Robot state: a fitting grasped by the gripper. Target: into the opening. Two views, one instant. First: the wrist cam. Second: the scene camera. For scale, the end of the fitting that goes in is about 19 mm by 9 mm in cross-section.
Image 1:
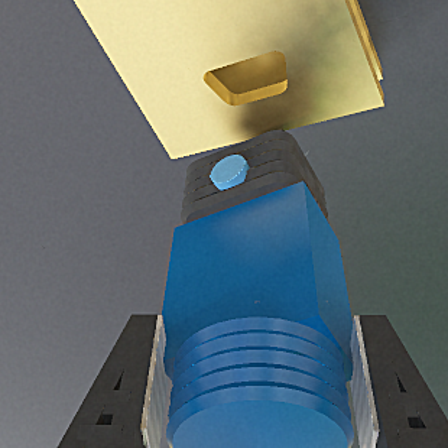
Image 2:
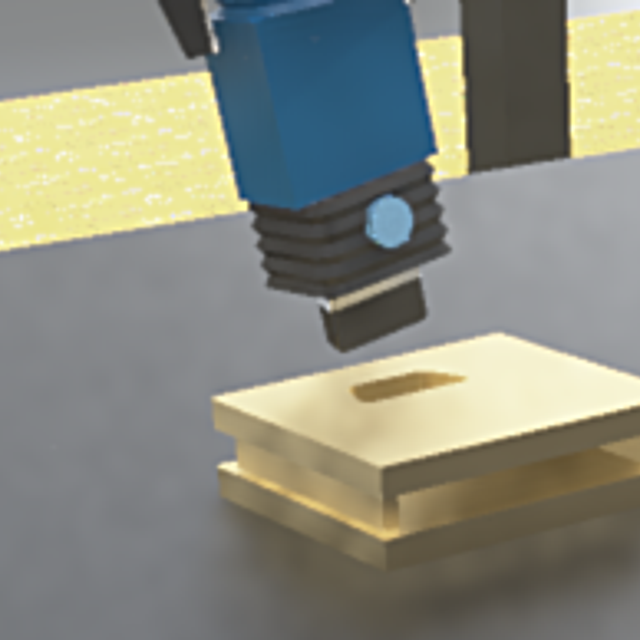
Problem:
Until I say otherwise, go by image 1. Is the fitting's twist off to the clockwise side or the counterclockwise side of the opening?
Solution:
counterclockwise

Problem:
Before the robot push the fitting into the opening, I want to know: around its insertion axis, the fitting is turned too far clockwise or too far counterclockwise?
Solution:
Too far counterclockwise

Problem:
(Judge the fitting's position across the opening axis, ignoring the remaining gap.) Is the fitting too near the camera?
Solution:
No

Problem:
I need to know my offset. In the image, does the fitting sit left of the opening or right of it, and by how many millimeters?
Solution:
Right of it, 6 mm

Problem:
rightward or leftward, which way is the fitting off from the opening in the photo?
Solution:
rightward

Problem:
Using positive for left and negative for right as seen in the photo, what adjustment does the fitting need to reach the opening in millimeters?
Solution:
+6 mm

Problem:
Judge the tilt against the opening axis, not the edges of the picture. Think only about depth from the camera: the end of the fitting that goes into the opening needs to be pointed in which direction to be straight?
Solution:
Toward the camera

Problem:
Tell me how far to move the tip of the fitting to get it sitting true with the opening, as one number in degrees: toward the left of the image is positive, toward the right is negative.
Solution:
-8°

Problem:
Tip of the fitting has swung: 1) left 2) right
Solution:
1
